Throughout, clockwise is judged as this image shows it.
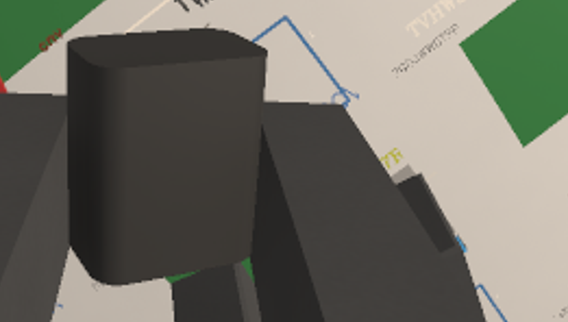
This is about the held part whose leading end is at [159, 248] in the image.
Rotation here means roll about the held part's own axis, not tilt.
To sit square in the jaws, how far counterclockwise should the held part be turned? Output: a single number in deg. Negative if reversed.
-24
